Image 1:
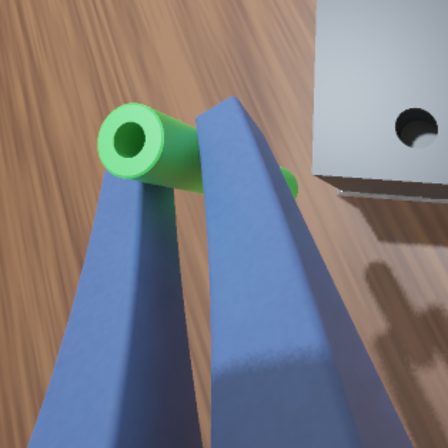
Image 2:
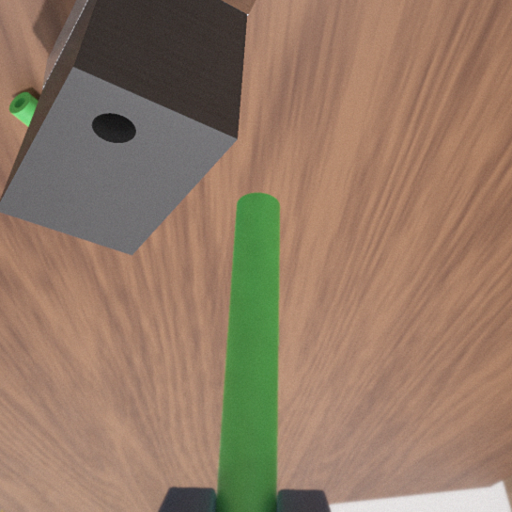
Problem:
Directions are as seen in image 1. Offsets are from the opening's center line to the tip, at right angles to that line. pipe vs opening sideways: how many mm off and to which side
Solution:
26.8 mm, left
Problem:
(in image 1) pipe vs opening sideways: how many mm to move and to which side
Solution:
26.8 mm, right
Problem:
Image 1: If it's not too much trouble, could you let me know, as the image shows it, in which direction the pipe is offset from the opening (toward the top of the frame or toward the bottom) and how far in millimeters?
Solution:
Toward the bottom of the frame, 13.1 mm
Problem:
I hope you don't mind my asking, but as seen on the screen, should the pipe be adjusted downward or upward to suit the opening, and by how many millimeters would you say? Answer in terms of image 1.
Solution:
Upward, 13.1 mm
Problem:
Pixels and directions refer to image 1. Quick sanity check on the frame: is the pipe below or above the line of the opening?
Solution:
Below
